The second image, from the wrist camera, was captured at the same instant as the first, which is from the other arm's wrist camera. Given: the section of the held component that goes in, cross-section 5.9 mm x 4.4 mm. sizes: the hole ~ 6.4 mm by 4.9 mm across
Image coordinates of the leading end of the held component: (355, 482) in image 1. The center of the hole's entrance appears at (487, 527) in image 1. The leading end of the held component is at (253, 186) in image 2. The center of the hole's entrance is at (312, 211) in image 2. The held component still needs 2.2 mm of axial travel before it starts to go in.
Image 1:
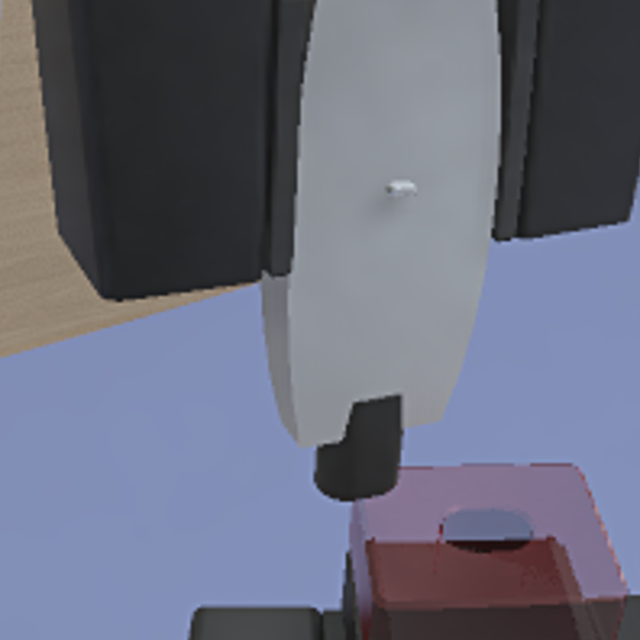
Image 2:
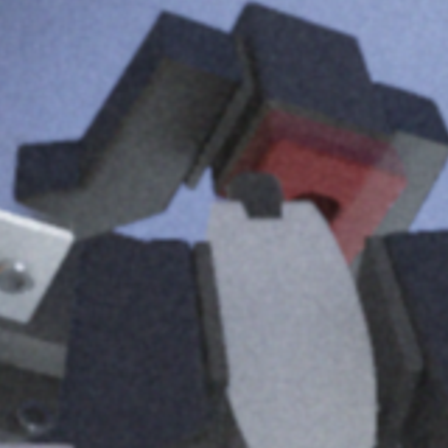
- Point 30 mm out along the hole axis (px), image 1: (545, 116)
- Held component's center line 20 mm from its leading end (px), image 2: (280, 317)
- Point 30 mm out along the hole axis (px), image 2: (358, 420)
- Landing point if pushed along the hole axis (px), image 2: (251, 173)
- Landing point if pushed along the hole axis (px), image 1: (353, 507)

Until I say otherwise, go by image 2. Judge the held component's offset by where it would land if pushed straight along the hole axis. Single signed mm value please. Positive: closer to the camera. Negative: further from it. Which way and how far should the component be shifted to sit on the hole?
-7.3

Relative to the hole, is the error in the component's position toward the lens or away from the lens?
Toward the lens

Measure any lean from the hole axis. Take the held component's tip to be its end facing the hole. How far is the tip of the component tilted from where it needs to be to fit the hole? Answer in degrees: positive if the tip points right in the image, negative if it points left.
-2°

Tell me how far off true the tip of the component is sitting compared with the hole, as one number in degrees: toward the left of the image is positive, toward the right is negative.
2°

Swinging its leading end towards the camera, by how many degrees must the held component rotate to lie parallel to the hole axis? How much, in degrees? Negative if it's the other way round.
2

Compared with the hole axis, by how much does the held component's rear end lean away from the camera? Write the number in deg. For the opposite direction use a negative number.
-2

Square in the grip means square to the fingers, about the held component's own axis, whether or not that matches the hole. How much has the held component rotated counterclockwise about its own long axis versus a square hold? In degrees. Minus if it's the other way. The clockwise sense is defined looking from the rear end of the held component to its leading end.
-1

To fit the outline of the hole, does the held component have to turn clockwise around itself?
Yes

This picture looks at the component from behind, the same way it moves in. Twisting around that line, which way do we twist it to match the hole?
Clockwise.

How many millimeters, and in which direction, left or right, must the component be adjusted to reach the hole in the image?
5.8 mm, right

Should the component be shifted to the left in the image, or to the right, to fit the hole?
It should be shifted to the right.

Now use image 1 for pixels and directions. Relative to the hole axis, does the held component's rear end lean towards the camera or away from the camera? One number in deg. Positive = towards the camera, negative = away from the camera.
-2
